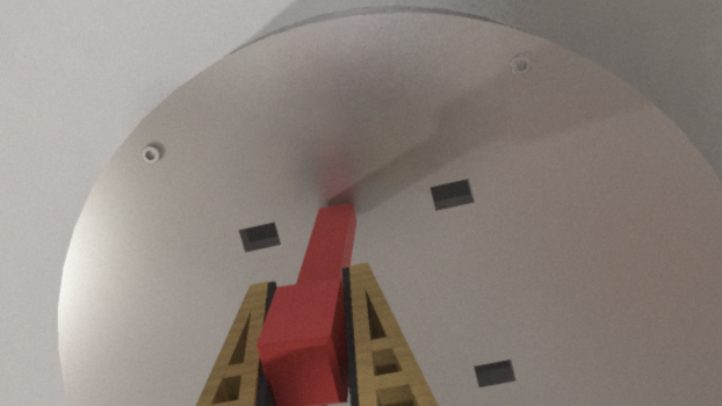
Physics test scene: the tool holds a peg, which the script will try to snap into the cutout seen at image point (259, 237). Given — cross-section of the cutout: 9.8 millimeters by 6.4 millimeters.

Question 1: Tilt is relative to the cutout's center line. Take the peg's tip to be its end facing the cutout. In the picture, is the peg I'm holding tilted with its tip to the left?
No
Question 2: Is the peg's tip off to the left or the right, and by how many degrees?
The right, 2°
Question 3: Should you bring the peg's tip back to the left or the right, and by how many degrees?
The left, 2°
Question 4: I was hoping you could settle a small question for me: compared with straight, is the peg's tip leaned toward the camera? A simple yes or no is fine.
Yes
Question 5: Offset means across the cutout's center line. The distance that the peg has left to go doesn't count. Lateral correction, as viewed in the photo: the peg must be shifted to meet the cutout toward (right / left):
Left
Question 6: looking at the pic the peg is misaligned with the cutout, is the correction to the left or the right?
to the left
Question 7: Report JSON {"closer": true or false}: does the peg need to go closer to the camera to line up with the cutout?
{"closer": false}
